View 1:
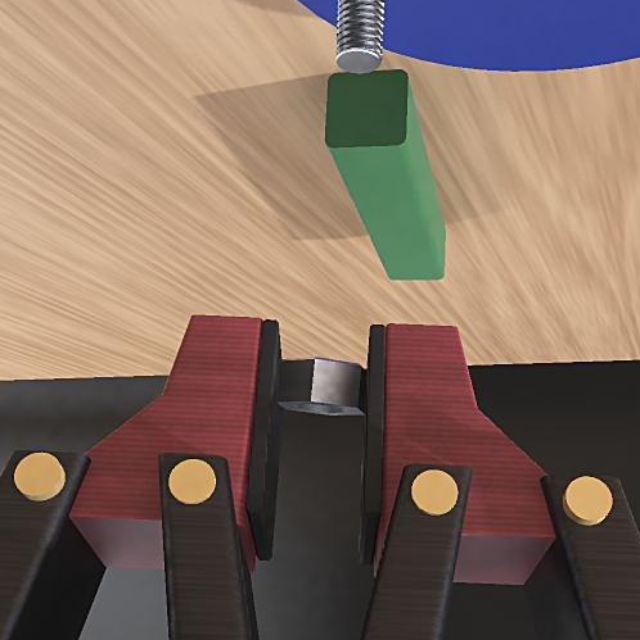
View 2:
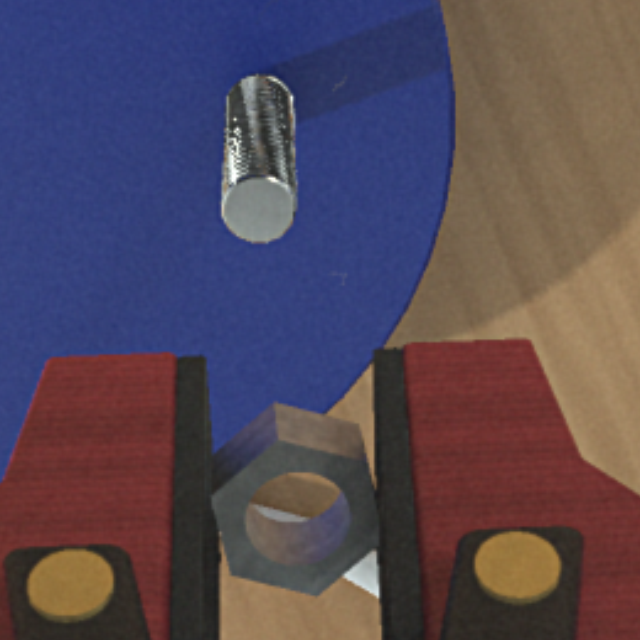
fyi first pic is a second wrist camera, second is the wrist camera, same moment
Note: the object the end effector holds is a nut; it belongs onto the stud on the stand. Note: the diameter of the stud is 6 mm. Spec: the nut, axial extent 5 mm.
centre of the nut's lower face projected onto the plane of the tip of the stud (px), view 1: [340, 60]
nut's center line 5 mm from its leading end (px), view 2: [297, 518]
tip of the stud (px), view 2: [258, 209]
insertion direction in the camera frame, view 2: [-0.02, -0.34, 0.94]
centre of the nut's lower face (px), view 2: [293, 477]
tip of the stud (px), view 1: [358, 62]
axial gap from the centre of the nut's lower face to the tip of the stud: 39 mm
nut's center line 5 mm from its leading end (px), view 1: [320, 407]
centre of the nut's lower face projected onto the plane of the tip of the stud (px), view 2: [288, 211]
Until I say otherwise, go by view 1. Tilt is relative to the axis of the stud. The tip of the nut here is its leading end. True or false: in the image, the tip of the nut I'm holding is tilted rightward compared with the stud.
True
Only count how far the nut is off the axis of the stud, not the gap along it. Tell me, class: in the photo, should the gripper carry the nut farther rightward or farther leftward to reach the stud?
It should carry it farther rightward.
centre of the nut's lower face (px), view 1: [325, 365]
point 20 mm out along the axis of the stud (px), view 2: [257, 331]
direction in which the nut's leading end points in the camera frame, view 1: [0.09, -0.98, 0.17]
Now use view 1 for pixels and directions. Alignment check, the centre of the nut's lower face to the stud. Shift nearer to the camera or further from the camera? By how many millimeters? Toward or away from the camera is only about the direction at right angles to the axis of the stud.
0 mm
